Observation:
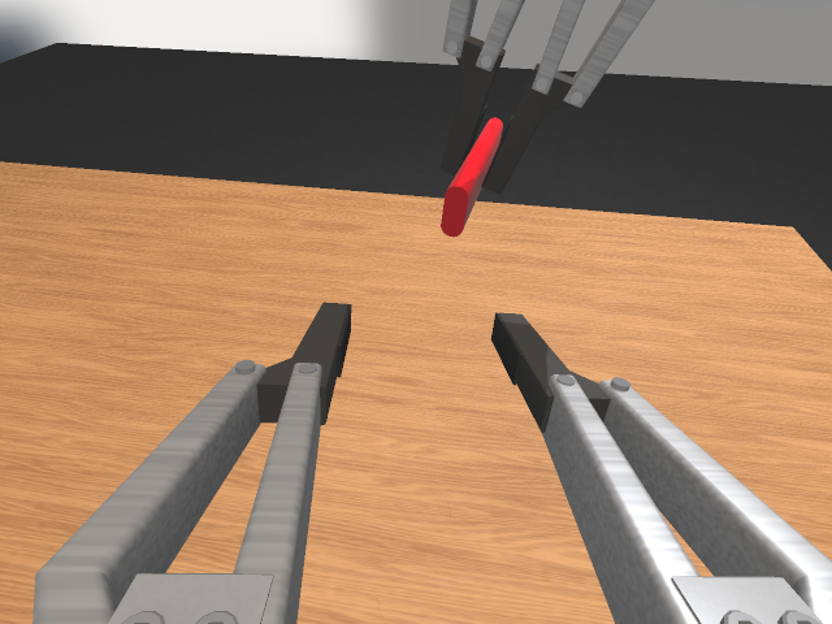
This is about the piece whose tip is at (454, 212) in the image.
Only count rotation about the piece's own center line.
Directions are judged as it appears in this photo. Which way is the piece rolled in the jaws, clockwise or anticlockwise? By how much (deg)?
12 degrees anticlockwise

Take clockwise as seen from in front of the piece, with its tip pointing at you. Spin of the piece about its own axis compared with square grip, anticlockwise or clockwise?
Anticlockwise
